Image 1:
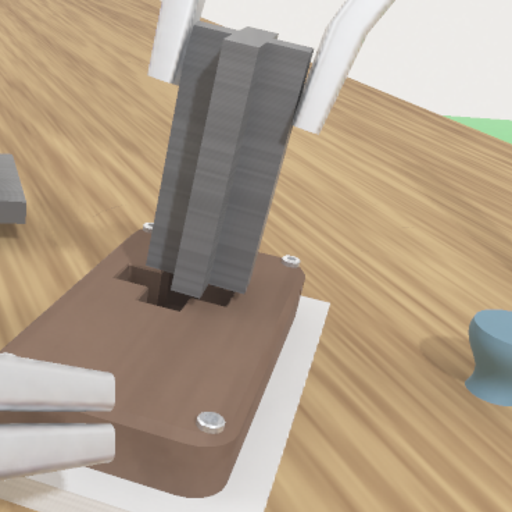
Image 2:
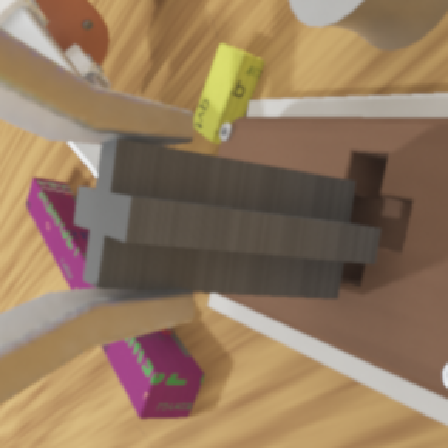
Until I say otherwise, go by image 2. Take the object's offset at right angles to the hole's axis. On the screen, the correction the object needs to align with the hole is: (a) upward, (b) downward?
(a) upward
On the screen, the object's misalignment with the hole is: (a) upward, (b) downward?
(b) downward
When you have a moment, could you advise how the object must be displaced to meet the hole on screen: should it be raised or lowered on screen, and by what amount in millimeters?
Raised, 5.6 mm
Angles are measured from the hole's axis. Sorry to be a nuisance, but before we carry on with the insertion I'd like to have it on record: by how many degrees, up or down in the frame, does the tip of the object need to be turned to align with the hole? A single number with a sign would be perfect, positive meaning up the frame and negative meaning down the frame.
-3°
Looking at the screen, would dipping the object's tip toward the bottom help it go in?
Yes
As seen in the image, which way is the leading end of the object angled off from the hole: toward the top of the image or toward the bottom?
top
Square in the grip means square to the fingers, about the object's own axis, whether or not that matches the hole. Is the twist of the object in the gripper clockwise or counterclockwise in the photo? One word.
clockwise
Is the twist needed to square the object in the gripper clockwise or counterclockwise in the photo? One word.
counterclockwise
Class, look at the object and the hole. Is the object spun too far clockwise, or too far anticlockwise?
anticlockwise
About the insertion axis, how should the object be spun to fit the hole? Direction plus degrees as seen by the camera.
CW 2°
